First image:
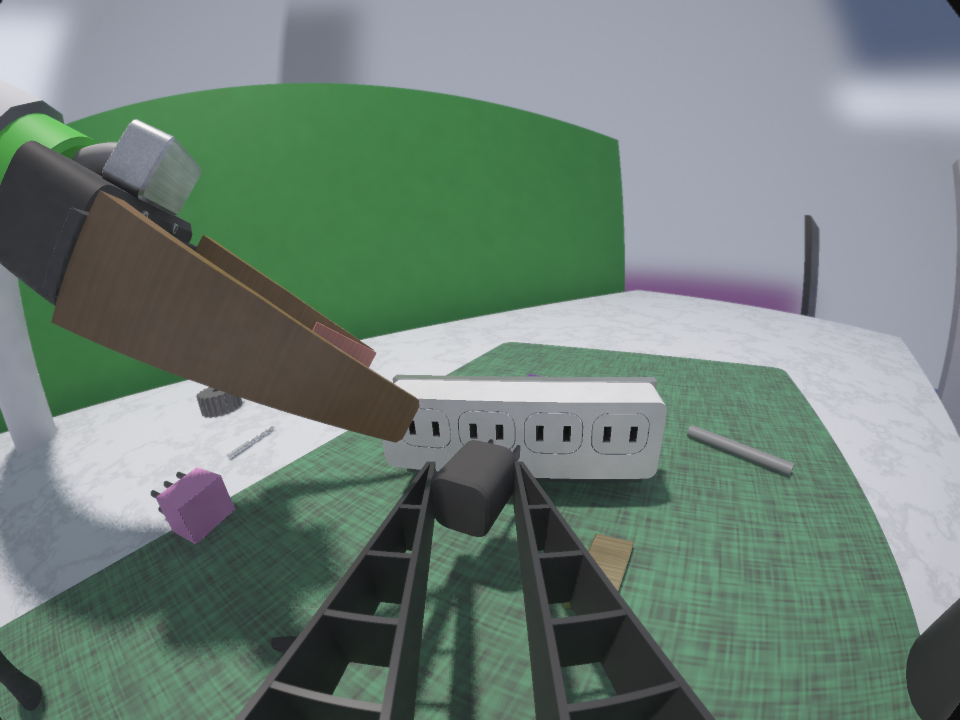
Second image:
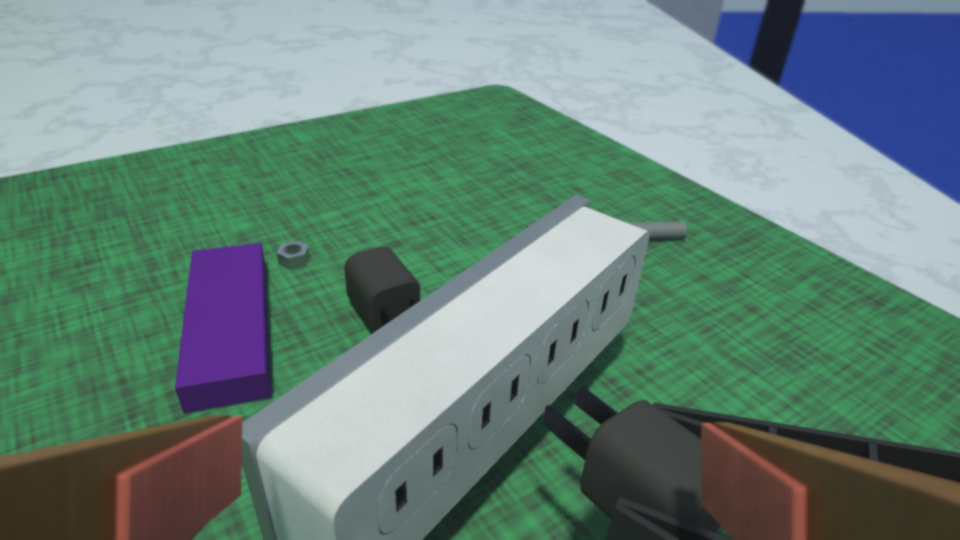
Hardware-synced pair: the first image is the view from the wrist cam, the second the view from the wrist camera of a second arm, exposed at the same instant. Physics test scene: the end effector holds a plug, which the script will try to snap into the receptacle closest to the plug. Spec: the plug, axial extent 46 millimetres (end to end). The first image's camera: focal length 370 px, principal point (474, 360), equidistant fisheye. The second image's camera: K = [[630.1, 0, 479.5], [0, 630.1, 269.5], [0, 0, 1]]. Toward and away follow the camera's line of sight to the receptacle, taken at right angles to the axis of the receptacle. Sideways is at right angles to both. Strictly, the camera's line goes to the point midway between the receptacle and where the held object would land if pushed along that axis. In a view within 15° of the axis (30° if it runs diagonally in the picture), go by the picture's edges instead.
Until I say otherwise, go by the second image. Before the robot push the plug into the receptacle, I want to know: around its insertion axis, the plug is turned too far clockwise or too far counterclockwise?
Too far clockwise
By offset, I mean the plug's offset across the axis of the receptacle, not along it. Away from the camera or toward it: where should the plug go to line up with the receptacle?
Toward it
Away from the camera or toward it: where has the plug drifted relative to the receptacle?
Away from it
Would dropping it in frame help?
Yes
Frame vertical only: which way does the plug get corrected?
Toward the bottom
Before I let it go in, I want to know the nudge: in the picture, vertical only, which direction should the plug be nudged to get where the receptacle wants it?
Down
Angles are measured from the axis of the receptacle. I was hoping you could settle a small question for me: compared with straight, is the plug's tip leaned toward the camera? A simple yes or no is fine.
No
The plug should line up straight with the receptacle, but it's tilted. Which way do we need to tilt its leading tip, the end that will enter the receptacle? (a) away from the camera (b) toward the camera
b
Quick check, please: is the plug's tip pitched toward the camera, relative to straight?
No
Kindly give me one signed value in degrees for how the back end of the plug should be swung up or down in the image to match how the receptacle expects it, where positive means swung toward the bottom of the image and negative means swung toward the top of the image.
-8.6°
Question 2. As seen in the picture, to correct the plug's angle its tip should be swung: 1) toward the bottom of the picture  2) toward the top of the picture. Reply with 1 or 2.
1
